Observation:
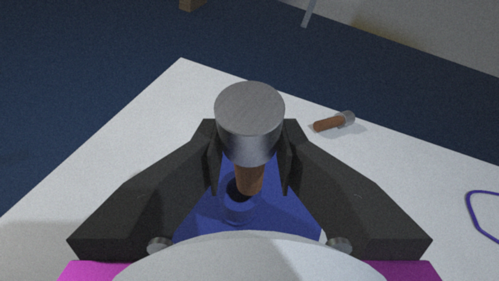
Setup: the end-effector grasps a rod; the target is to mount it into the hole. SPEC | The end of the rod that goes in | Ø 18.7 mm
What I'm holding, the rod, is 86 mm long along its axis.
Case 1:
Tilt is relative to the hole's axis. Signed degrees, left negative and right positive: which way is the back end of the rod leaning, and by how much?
-4°

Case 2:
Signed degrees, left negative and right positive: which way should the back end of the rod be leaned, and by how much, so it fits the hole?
+4°

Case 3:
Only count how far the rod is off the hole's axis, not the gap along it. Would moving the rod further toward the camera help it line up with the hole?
Yes

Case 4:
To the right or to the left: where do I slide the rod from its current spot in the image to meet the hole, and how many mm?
To the left, 5.9 mm
